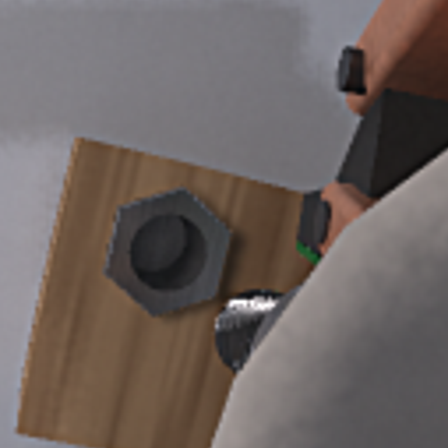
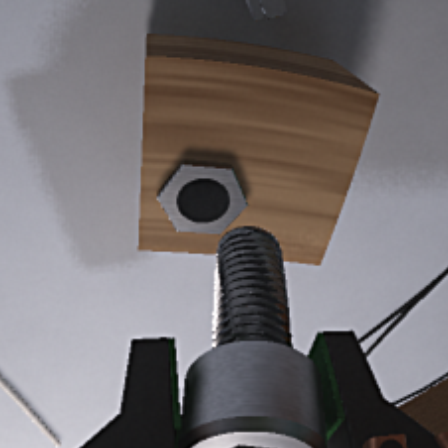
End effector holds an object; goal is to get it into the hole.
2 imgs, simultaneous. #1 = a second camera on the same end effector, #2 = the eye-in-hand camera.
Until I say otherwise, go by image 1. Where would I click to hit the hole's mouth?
[168, 253]
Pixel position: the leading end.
[256, 333]
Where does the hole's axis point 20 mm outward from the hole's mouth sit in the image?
[184, 267]
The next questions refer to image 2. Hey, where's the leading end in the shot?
[248, 251]
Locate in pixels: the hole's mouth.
[203, 201]
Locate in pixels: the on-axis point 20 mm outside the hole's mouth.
[209, 236]
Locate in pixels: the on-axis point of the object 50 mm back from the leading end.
[252, 437]
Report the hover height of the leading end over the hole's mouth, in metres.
0.0407 m
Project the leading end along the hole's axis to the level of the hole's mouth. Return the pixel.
[227, 173]
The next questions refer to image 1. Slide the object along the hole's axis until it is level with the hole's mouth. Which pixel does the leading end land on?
[209, 290]
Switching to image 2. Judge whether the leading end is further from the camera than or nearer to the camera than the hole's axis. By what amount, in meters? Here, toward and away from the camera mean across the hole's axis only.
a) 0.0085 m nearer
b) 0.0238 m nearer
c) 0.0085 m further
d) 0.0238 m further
a
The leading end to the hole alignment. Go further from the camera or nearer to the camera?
Further
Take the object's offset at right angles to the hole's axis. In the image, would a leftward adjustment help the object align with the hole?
Yes
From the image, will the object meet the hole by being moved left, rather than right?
Yes
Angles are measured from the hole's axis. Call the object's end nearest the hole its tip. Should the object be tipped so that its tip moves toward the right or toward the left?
Its tip should move toward the left.
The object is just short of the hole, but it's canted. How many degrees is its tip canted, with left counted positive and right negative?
-6.8°
